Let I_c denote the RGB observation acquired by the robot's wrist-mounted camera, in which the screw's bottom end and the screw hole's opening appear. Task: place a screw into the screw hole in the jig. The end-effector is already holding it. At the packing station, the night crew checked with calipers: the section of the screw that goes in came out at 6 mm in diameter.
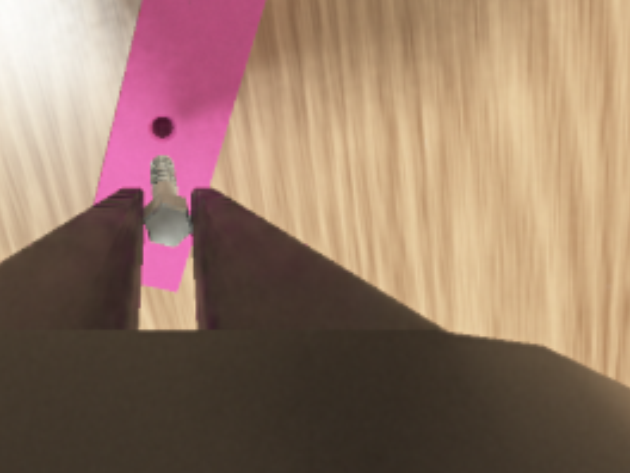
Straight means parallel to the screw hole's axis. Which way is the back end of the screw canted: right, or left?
It's canted right.
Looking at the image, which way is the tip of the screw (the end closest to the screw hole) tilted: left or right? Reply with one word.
left
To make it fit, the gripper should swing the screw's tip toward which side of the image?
Right
